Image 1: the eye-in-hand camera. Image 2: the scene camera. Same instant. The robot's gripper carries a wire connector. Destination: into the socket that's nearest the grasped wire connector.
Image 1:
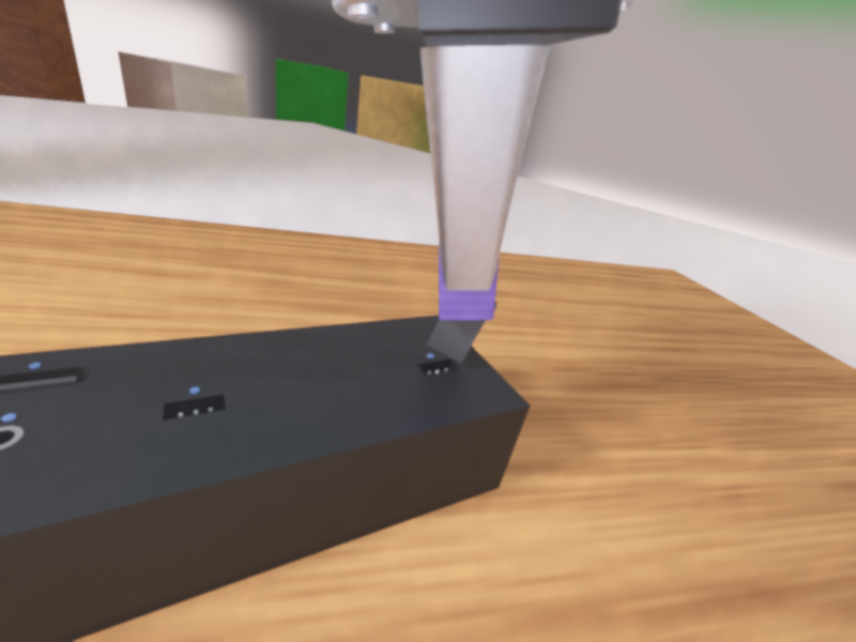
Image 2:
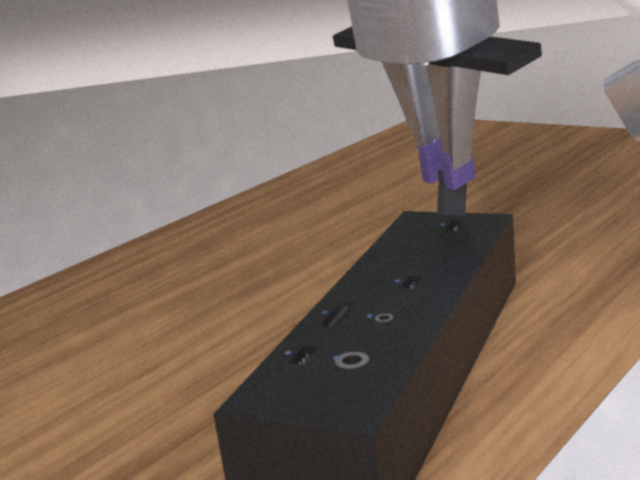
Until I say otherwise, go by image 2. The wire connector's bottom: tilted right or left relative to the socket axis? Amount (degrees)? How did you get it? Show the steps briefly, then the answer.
Bottom at (451, 215)
10 mm back along its center line: (452, 193)
If it were straight, that would be at (449, 194)
The difference has a component of 2.5 px right
At about 2.21 px/mm, that's 2.5 / 2.21 = 1.1 mm
Its top leans asin(1.1 / 10) = 6° that way, so its bottom points left
=> left, 6°
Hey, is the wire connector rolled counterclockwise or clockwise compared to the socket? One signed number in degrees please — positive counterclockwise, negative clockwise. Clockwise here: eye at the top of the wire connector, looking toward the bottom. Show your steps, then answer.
Across its bottom, its midline runs from (440, 215) to (462, 215)
Matched to the socket, that would run from (447, 216) to (454, 214)
So it's rolled about 41° clockwise
=> -41
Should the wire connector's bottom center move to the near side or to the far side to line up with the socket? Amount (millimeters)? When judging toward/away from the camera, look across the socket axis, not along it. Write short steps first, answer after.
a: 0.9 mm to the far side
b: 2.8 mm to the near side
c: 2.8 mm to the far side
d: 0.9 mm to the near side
Image 2: bottom at (451, 215), socket at (454, 225)
Image 1: bottom at (444, 351), socket at (438, 366)
Let g be the gap along the axis, d the offset away from image 2's camera, and s the offset to the right in image 2
s ≈ -1.3 mm
In image 2 it looks 4.7 mm out along the axis: 0.94 g + 0.34 d = 4.7
In image 1 it looks 0.7 mm across the axis (right is positive): 0.61 d + 0.79 s = 0.7
Solving: g = 4.0 mm, d = 2.8 mm
=> b
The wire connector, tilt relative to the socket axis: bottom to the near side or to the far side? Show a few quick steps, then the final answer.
Bottom at (451, 215)
10 mm back along its center line: (452, 193)
If it were straight, that would be at (449, 194)
The difference has a component of 1.8 px to the far side
At about 0.68 px/mm, that's 1.8 / 0.68 = 2.6 mm
Its top leans asin(2.6 / 10) = 15° that way, so its bottom points to the near side
=> near side
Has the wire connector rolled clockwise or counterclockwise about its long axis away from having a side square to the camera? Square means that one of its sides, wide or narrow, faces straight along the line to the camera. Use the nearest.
counterclockwise
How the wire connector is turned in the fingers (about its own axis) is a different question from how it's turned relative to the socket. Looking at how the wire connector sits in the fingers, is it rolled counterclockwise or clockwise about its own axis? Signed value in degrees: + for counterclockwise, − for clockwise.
-16
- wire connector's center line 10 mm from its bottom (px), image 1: (459, 324)
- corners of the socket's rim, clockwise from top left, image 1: (417, 364), (451, 358), (460, 369), (425, 375)
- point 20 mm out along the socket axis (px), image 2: (451, 183)
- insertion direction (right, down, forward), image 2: [0.11, 0.93, 0.34]
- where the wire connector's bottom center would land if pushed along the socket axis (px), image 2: (451, 223)
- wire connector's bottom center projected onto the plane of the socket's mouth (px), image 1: (442, 361)
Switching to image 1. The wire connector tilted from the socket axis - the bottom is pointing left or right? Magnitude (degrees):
left, 15°
